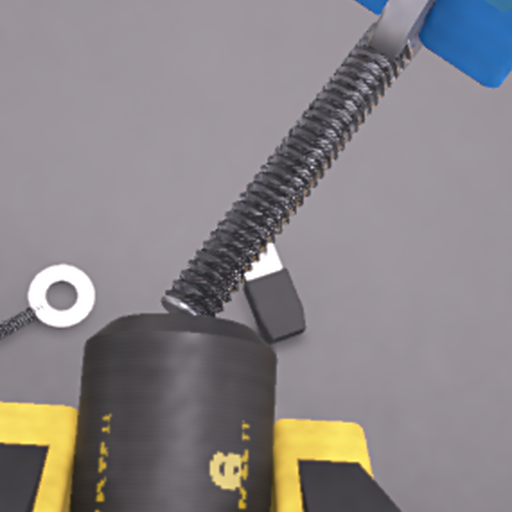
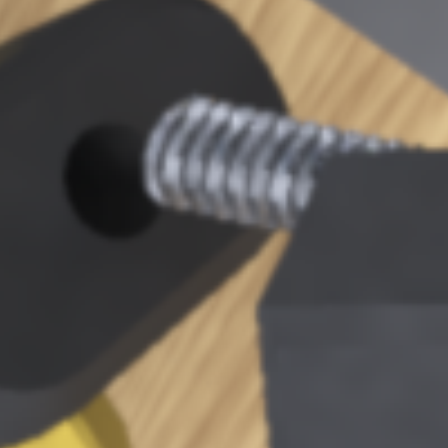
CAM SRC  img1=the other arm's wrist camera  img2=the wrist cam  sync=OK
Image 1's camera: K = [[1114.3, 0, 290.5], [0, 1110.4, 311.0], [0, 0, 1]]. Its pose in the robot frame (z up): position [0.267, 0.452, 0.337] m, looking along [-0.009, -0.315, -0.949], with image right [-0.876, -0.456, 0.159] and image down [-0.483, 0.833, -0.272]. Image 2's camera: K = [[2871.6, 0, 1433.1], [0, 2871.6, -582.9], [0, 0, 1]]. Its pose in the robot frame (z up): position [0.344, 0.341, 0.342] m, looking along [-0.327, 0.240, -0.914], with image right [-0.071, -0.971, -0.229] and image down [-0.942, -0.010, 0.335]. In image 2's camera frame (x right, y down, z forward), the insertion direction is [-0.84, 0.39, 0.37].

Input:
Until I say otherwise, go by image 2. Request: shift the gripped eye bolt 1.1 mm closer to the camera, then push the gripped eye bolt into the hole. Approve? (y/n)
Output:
No. Tilt the gripped eye bolt's back end 31 degrees up in the image and 9 degrees closer to the camera, pivoting on its leading end. Then make that move, and slide it straight in.
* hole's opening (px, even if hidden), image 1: (179, 349)
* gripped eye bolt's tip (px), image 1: (182, 316)
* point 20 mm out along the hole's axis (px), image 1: (194, 126)
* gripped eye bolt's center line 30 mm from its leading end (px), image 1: (375, 62)
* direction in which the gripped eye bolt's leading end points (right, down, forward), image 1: [-0.56, 0.78, -0.29]
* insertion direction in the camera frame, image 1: [-0.04, 0.96, -0.26]
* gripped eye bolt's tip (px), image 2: (177, 149)
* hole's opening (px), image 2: (115, 180)
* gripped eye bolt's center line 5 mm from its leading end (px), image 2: (273, 170)
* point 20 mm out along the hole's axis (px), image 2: (427, 46)
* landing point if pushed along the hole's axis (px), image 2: (132, 169)
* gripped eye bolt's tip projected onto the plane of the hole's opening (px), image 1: (180, 352)

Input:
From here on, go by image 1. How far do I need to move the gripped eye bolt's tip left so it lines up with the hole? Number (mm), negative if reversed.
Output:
0.1
